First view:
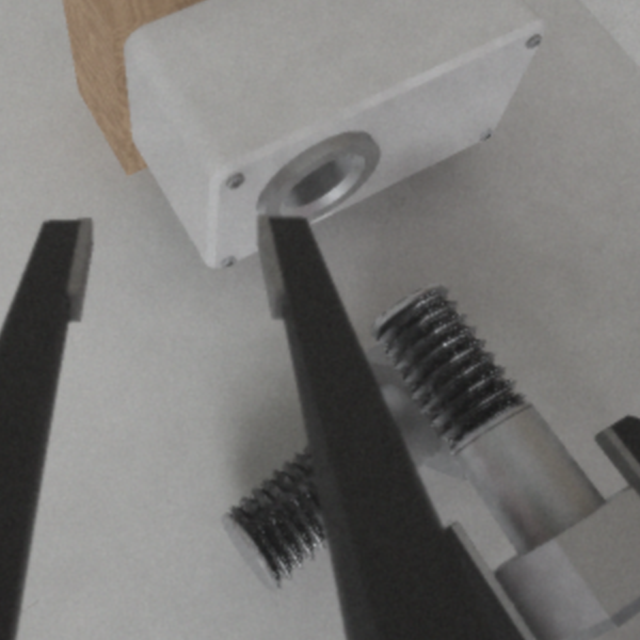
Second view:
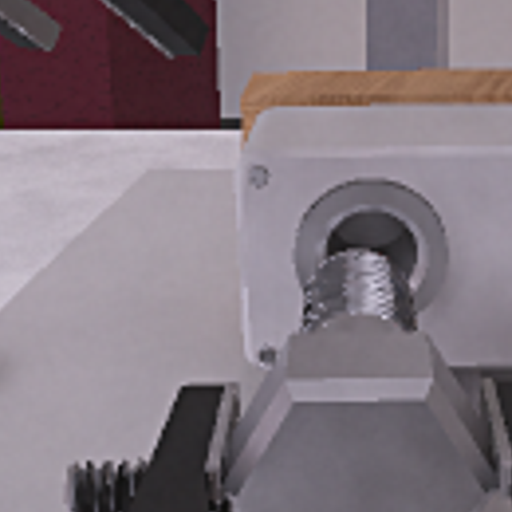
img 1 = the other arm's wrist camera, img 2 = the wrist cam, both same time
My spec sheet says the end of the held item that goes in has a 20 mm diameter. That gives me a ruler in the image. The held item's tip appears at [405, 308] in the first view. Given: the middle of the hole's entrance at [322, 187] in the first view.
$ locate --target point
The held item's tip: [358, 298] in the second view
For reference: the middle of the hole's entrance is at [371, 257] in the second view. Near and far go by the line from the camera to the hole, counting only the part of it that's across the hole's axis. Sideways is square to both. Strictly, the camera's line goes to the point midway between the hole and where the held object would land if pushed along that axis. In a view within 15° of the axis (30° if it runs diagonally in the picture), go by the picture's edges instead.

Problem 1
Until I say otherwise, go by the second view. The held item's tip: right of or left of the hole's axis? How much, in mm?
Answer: Left, 2.9 mm
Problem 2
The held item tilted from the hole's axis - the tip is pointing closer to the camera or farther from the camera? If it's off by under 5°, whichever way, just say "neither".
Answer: neither
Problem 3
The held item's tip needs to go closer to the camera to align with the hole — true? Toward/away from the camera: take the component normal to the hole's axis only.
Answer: No
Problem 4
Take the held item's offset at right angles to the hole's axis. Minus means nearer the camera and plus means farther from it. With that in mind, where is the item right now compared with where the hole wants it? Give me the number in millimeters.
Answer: -5.5 mm
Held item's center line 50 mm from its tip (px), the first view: [561, 527]
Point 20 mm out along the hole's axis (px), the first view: [369, 253]
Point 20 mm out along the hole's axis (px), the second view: [373, 292]
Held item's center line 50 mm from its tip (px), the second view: [360, 434]
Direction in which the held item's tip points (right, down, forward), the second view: [0.00, -0.36, 0.93]
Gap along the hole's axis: 36.4 mm
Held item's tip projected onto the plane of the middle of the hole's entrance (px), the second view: [357, 234]
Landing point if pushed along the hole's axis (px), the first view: [315, 181]
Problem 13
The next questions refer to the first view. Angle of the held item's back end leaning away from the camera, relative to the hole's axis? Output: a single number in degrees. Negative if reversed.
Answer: 0
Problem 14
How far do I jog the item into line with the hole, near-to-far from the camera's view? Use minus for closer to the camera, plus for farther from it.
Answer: +6.2 mm
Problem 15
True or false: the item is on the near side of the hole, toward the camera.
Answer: True
